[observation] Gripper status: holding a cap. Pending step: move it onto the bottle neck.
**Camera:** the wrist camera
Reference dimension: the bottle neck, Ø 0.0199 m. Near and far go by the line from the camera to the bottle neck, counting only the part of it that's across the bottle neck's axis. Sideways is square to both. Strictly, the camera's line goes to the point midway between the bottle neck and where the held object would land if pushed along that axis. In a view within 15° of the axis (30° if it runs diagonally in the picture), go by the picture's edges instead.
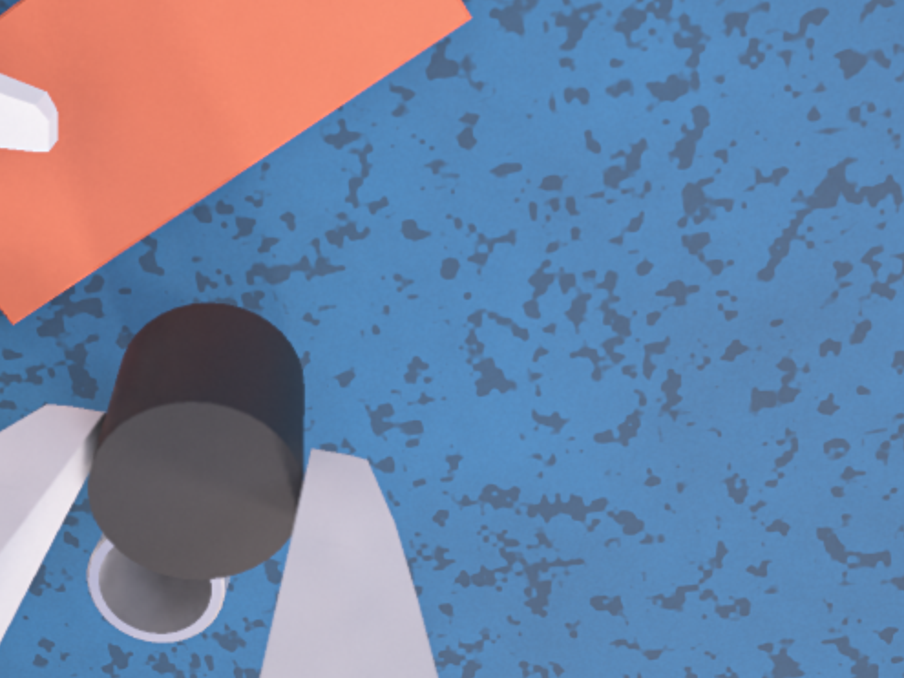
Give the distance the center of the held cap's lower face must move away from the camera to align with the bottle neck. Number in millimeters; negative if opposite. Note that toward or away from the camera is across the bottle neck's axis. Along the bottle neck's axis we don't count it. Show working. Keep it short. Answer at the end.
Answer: Leading end at (212,384), bottle neck at (155,584)
Gap along the axis ≈ 4.2 mm
Pushed straight on, it lands at (217,371)
Its miss has a component of 220.8 px nearer to the camera
Scale that way ≈ 6.44 px/mm
Offset = 220.8 / 6.44 = 34.3 mm
Answer: 34.3
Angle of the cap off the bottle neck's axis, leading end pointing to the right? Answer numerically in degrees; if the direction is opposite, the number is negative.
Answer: -8
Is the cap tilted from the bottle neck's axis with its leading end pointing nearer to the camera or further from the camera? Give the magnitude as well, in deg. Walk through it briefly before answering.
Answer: Leading end at (212,384)
20 mm back along its center line: (199,473)
If it were straight, that would be at (180,453)
The difference has a component of 12.6 px further from the camera
At about 7.87 px/mm, that's 12.6 / 7.87 = 1.6 mm
Its tail end leans asin(1.6 / 20) = 5° that way, so its leading end points nearer to the camera
Answer: nearer, 5°
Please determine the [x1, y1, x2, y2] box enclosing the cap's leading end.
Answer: [119, 301, 304, 461]
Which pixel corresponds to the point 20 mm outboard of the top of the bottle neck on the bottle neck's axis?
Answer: (119,672)
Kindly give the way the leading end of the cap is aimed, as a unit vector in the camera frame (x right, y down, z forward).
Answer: [-0.02, -0.45, 0.89]
